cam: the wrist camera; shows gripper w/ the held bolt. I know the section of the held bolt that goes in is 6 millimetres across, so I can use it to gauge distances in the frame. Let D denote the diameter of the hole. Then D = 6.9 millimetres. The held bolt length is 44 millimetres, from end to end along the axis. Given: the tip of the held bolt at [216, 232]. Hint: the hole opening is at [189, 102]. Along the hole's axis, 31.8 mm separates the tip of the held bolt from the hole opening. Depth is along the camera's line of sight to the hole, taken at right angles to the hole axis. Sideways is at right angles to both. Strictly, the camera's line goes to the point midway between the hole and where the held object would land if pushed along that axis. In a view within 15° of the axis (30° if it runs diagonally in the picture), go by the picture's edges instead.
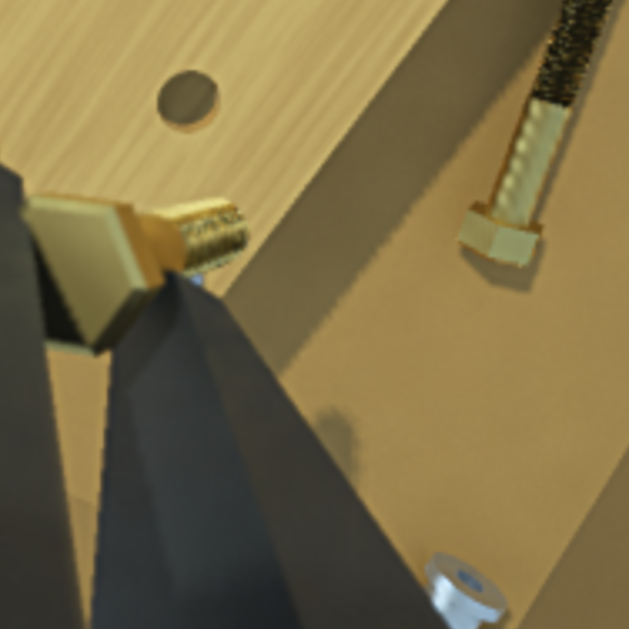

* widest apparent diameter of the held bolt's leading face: 66 px
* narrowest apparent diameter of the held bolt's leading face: 64 px
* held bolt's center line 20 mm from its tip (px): [158, 248]
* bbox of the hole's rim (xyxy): [157, 70, 221, 133]
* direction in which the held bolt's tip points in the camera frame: [0.31, -0.10, 0.95]
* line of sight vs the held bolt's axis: 13°
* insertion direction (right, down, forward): [-0.08, -0.38, 0.92]
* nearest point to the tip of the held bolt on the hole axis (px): [243, 201]
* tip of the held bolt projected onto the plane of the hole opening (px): [167, 128]

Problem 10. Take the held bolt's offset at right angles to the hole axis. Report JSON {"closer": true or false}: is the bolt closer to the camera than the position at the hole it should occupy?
{"closer": false}

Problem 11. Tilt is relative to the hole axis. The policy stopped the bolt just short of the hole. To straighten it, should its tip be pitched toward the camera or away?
Its tip should be pitched toward the camera.

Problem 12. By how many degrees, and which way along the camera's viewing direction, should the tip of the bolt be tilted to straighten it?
25° toward the camera
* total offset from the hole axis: 0.0036 m
